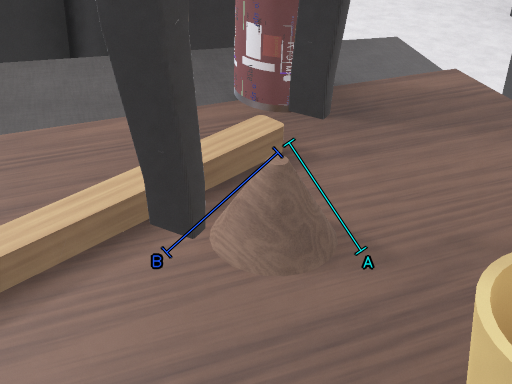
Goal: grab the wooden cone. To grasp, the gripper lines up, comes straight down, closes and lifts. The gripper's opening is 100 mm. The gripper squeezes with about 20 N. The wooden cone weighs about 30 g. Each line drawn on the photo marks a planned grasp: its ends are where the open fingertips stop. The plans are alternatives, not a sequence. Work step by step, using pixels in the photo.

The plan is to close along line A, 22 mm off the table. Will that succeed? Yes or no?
Open fingertips: (289, 142) and (361, 250)
Way in: clear.
The fingers overlap it by 5 mm from their tips.
They only catch its edge, so the first finger pushes it aside.
Answer: No

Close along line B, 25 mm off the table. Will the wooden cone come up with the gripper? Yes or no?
Open fingertips: (166, 252) and (277, 152)
Way in: clear.
The fingers overlap it by 12 mm from their tips.
They meet a corner or a slope.
That's too steep for friction to hold.
Answer: No
